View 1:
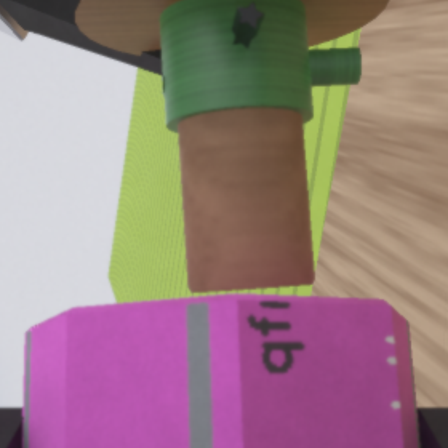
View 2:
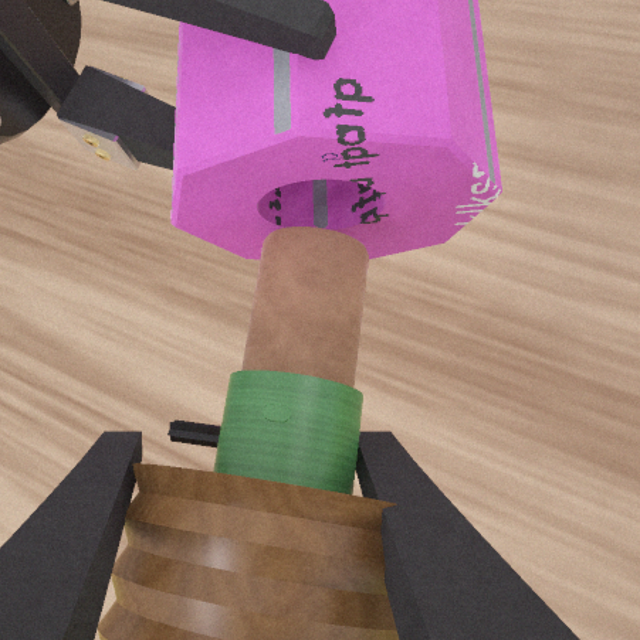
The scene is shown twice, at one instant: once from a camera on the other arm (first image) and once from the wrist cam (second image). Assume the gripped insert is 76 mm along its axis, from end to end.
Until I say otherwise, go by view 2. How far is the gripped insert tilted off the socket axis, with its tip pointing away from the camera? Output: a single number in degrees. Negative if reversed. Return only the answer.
1
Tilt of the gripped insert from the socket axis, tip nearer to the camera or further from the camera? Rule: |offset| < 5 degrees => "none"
none
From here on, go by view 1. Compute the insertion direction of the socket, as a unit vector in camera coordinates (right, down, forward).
[0.04, 0.97, -0.25]
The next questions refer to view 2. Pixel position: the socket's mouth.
(320, 207)
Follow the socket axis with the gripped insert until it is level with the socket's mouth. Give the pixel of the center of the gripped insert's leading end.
(315, 224)
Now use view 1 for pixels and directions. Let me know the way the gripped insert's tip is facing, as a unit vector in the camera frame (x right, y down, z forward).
[0.07, 0.99, -0.10]
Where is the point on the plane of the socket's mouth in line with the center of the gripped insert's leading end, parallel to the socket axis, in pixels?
(253, 318)
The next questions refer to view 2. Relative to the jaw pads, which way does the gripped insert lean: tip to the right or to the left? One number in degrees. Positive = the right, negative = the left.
9
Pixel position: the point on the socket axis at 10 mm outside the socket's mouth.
(322, 263)
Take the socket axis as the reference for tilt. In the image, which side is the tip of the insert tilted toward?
Right
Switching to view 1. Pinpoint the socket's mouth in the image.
(200, 321)
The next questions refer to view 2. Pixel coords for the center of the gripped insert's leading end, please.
(316, 247)
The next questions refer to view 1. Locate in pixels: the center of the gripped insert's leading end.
(251, 289)
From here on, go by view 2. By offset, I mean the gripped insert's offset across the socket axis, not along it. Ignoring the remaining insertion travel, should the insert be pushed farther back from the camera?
No.
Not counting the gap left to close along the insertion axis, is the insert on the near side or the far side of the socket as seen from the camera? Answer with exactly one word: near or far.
far
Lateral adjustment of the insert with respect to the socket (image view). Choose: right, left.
Right
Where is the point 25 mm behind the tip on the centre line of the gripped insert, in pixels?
(296, 386)
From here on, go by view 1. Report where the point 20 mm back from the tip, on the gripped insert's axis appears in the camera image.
(242, 155)
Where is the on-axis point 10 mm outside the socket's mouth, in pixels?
(198, 254)
